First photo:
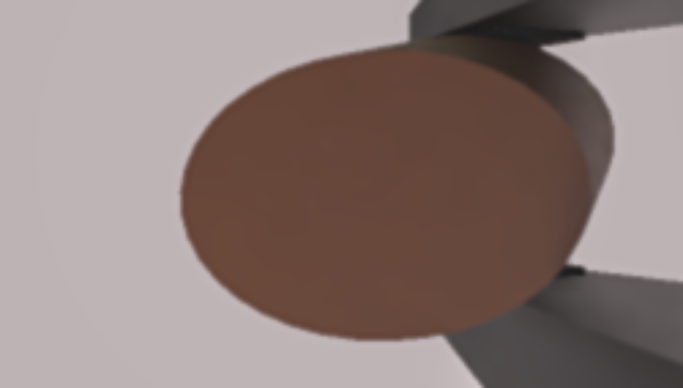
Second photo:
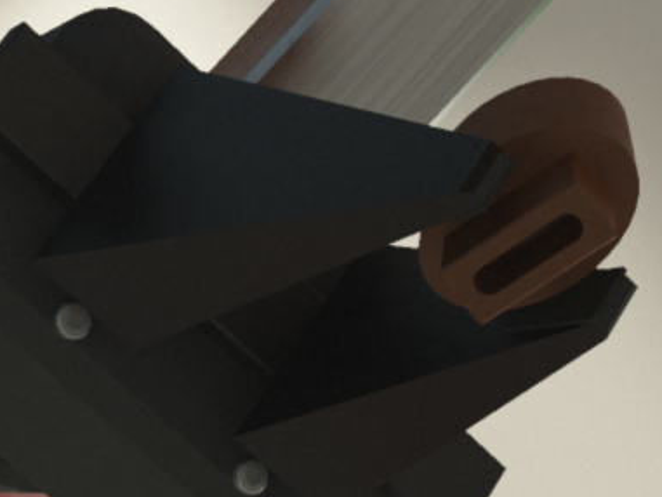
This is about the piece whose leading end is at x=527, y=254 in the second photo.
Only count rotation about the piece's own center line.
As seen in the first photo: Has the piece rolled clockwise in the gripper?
no
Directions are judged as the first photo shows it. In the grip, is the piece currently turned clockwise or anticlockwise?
anticlockwise
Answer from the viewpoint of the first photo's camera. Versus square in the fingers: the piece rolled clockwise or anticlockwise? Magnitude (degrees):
anticlockwise, 6°
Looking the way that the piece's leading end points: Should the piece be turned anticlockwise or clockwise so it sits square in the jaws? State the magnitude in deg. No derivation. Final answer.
clockwise, 6°
